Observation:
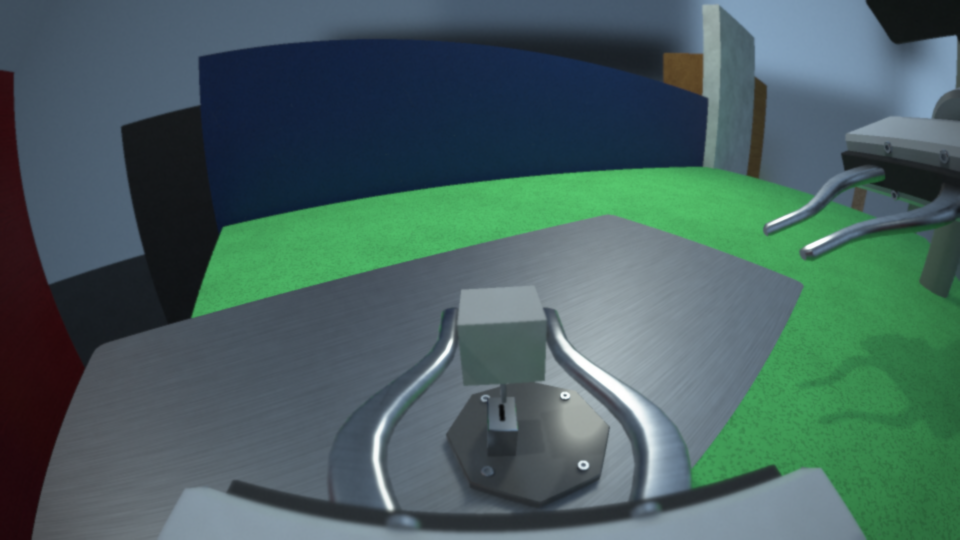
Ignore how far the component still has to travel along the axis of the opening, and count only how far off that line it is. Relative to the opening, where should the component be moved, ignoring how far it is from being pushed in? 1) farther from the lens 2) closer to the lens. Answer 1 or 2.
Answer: 1

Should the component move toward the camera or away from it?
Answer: away

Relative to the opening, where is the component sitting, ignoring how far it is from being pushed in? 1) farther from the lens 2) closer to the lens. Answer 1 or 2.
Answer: 2

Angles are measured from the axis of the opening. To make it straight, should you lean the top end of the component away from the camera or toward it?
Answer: toward

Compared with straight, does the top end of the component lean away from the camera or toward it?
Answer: away

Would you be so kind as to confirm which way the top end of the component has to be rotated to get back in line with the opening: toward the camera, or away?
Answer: Toward

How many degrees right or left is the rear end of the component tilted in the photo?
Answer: 3.4° left.

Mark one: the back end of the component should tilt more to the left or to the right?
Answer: right
